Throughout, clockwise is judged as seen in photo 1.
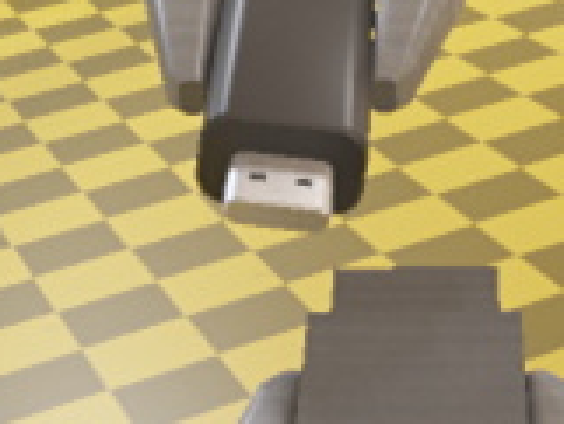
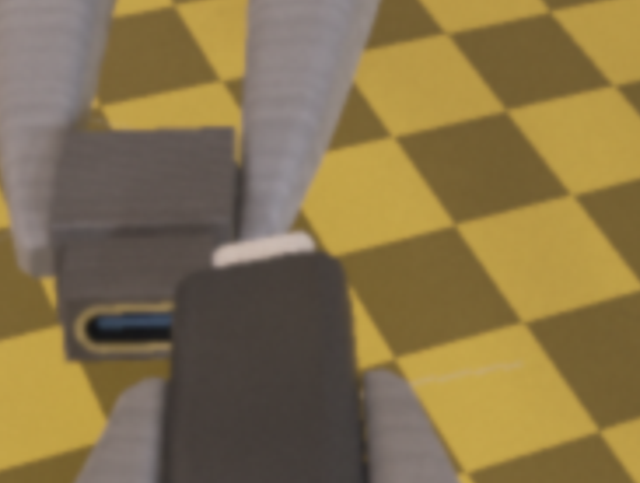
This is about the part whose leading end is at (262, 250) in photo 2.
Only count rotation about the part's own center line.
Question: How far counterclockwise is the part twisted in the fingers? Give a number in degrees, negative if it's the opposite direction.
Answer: -9
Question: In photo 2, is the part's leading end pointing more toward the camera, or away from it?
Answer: Away
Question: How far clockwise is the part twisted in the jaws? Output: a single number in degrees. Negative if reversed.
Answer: 9
